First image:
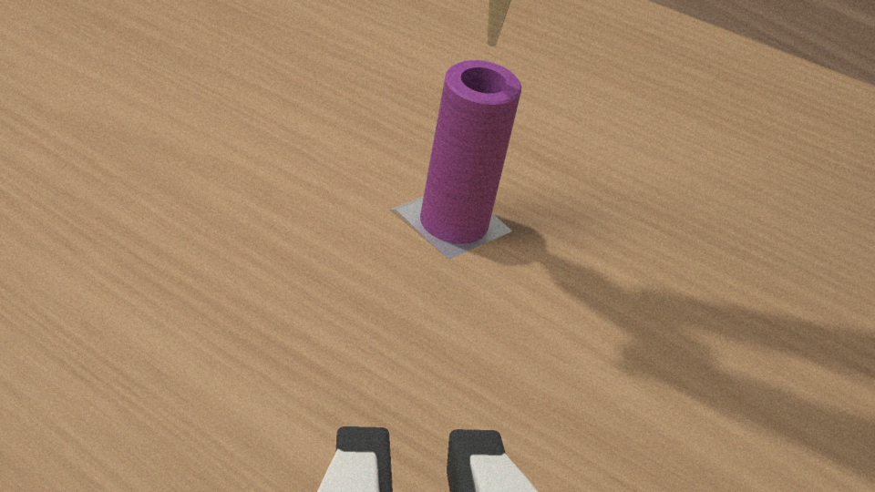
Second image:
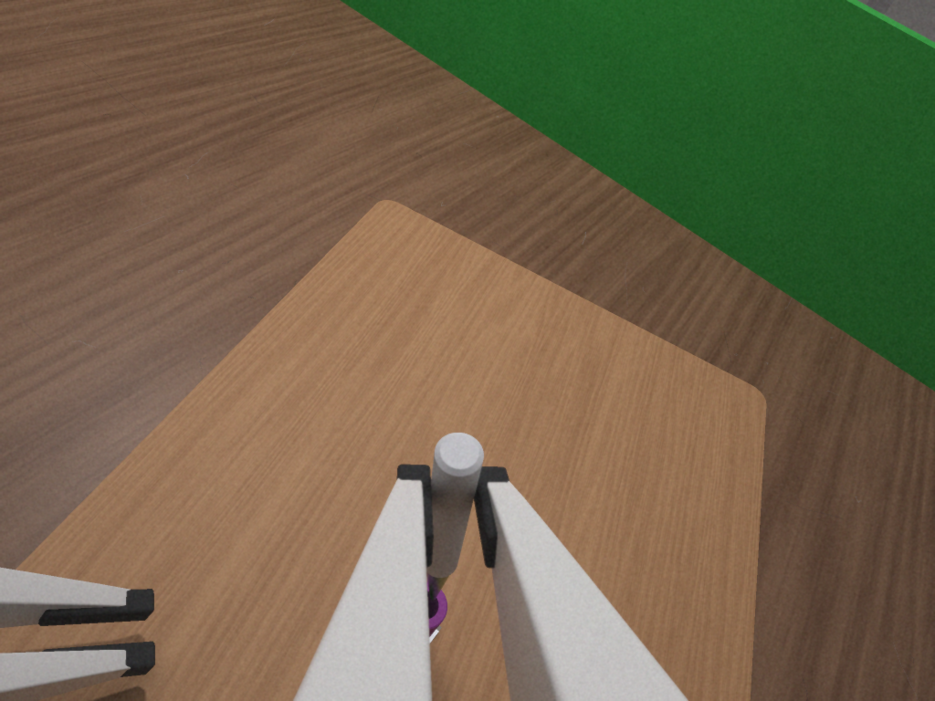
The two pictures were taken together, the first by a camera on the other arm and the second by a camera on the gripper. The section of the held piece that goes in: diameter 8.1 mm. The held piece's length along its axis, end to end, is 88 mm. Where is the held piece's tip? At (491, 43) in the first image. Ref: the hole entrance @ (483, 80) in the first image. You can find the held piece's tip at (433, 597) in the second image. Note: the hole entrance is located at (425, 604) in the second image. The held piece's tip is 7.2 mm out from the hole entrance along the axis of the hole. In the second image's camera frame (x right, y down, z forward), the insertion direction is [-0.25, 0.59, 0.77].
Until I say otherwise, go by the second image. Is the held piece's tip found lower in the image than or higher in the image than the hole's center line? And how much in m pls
0.000 m

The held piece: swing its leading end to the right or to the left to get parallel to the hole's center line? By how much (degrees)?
left, 9 degrees

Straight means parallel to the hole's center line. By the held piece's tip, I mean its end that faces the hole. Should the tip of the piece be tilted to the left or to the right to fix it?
The tip should be tilted to the left.

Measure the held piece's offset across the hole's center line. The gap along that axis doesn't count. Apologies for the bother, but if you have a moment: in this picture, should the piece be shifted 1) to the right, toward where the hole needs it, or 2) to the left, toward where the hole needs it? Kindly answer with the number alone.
2

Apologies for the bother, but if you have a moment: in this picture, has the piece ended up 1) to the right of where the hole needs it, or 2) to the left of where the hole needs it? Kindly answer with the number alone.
1
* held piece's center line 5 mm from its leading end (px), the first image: (495, 21)
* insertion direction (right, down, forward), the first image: [-0.15, 0.73, 0.66]
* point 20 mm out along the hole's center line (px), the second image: (439, 583)
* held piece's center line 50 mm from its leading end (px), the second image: (445, 530)
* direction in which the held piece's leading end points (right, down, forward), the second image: [-0.10, 0.60, 0.79]
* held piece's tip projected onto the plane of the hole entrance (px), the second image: (428, 604)
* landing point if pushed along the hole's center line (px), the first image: (484, 77)
